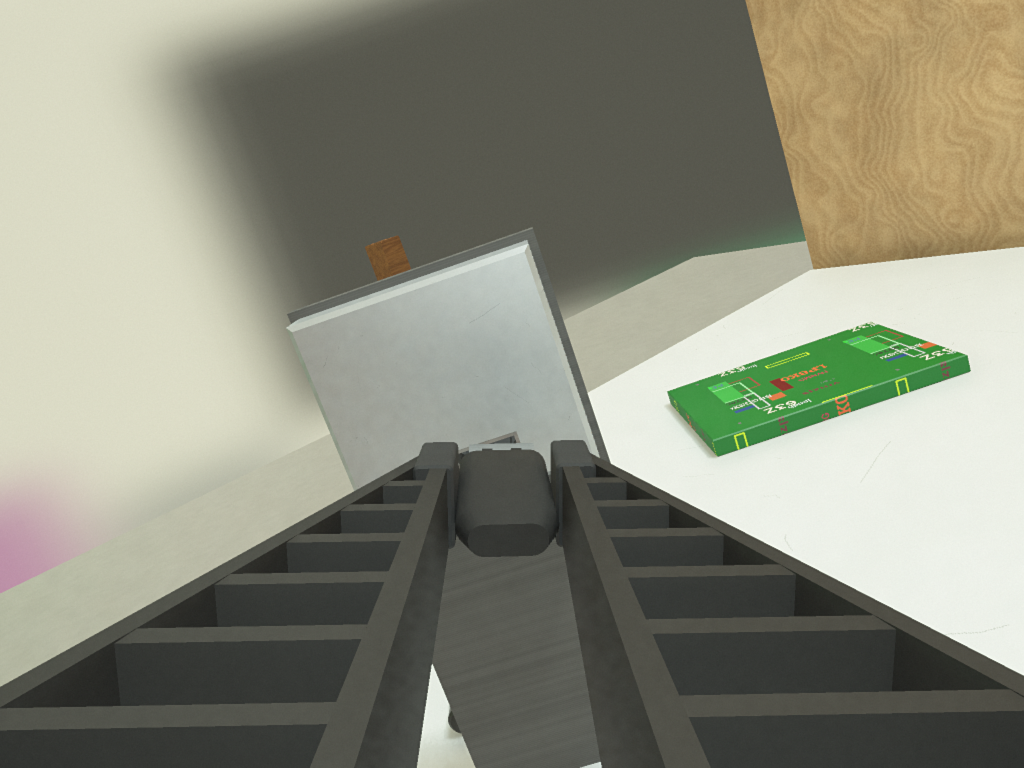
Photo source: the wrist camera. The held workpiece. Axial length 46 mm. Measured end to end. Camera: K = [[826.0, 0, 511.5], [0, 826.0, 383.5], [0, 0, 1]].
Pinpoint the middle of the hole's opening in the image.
[488, 454]

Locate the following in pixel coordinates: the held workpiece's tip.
[501, 453]

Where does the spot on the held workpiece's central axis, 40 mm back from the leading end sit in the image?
[507, 525]

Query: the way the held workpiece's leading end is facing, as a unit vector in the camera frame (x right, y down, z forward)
[-0.04, -0.23, 0.97]

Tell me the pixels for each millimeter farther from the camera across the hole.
4.0

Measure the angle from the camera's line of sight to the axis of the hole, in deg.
19°

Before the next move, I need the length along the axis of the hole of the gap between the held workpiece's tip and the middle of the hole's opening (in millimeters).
11.6 mm

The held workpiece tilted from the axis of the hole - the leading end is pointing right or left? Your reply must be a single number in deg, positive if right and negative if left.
-2

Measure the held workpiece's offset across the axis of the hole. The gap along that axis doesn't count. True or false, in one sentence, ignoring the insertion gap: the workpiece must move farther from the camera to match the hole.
True, it must move farther from the camera.

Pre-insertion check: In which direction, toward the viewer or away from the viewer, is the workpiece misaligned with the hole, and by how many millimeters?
Toward the viewer, 4.6 mm

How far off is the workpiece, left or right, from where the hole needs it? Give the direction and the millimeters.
3.0 mm right

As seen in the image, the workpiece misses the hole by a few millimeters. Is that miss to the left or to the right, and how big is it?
To the right, 3.0 mm

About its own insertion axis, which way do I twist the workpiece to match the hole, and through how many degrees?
Counterclockwise, through 18 degrees.
